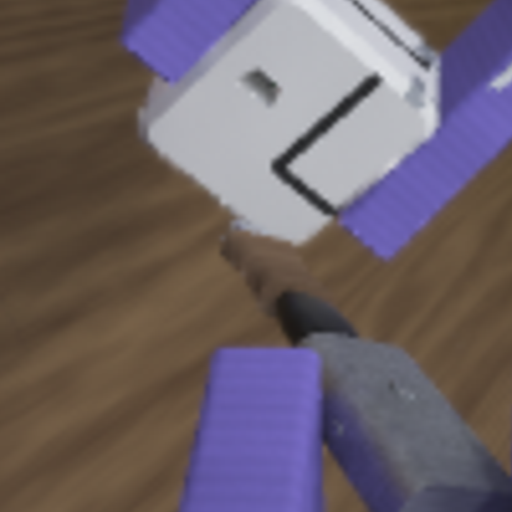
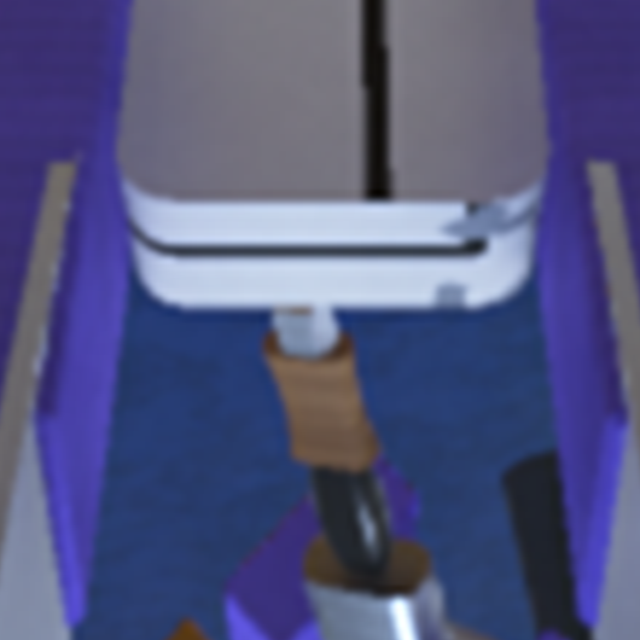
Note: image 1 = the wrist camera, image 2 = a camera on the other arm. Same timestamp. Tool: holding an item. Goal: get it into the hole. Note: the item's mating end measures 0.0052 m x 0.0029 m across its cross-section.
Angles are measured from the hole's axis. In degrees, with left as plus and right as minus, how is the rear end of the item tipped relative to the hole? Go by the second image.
-10°
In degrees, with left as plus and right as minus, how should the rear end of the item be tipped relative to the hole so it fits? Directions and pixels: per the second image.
+10°
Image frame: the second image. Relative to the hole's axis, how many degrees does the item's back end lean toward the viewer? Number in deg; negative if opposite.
24
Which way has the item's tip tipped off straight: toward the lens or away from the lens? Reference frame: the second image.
Away from the lens, by 24°.
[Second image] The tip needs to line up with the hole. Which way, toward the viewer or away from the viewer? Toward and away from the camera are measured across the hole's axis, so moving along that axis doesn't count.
Toward
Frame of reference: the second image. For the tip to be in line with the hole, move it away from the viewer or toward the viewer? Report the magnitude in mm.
1 mm toward
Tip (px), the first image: [245, 233]
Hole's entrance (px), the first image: [261, 86]
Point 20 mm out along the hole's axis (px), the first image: [241, 170]
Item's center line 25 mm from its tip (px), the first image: [323, 337]
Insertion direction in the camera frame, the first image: [0.00, -0.53, 0.85]
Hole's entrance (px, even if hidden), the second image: [249, 145]
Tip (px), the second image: [295, 301]
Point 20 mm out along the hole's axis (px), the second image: [258, 268]
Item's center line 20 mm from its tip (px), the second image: [341, 471]
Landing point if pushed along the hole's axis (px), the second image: [288, 132]
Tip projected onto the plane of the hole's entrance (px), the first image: [272, 106]
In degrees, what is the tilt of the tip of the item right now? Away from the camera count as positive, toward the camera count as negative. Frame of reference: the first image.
+15°
